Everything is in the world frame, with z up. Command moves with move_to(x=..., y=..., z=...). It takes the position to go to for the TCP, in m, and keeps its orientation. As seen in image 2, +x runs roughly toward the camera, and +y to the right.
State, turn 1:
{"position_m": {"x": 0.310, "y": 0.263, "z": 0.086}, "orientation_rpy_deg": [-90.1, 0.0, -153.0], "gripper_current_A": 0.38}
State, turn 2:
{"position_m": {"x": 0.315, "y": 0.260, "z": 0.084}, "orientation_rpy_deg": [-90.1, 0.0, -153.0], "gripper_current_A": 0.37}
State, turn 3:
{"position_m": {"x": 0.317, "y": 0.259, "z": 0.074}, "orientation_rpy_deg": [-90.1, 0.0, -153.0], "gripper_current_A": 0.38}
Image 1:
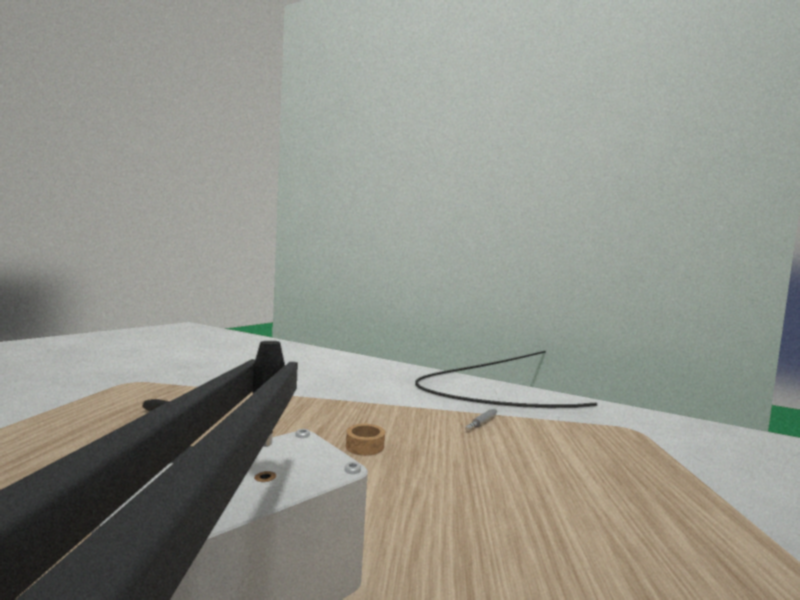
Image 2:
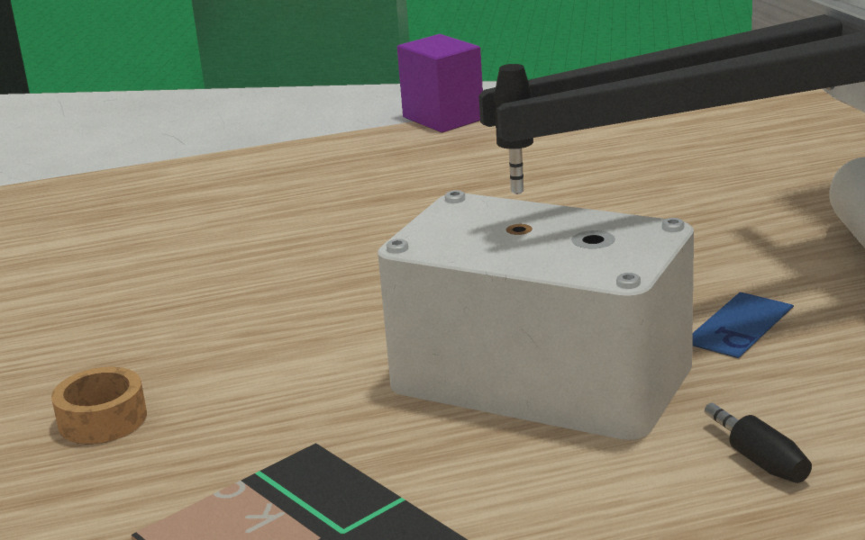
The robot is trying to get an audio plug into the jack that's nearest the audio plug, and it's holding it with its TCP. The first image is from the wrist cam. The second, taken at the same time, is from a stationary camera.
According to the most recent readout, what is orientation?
[-90.1, 0.0, -153.0]
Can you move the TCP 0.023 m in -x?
move_to(x=0.294, y=0.259, z=0.074)
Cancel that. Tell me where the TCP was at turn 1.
{"x": 0.310, "y": 0.263, "z": 0.086}
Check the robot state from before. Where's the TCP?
{"x": 0.317, "y": 0.259, "z": 0.074}
